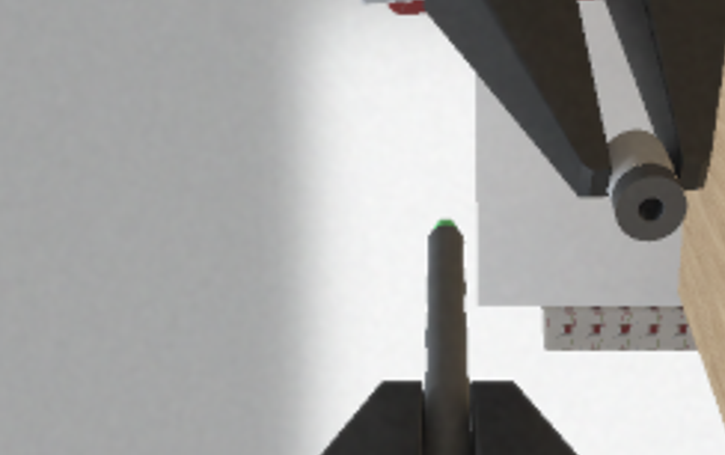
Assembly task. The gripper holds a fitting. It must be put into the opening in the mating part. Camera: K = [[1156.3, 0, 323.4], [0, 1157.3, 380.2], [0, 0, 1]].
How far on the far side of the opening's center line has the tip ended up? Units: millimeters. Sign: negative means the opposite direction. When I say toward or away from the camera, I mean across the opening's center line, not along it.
-13.6
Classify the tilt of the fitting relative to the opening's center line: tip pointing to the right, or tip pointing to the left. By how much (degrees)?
0.0°
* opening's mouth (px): [651, 209]
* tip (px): [445, 228]
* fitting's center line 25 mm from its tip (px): [446, 299]
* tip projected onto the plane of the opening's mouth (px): [445, 183]
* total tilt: 0.0°
